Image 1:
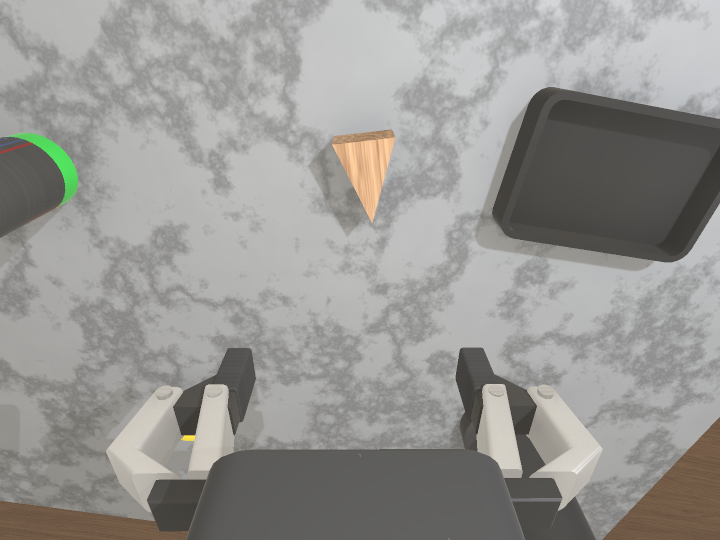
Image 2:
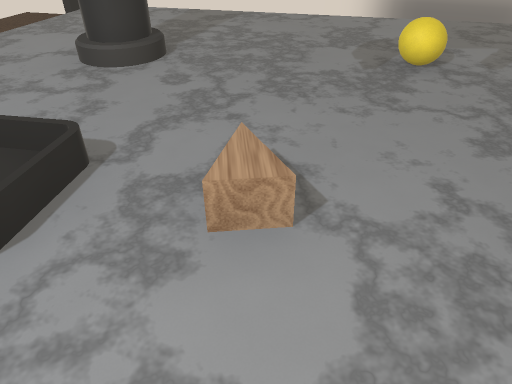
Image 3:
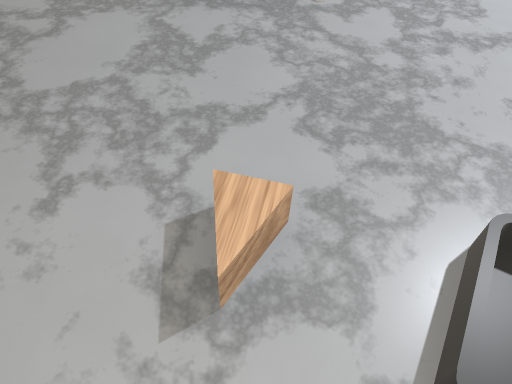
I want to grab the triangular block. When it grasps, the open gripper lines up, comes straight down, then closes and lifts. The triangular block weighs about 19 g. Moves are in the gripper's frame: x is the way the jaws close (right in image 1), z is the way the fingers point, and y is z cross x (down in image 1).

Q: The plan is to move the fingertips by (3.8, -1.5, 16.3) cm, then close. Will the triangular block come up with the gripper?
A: No.

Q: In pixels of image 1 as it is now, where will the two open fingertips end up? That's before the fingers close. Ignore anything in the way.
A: (358, 186) and (463, 186)
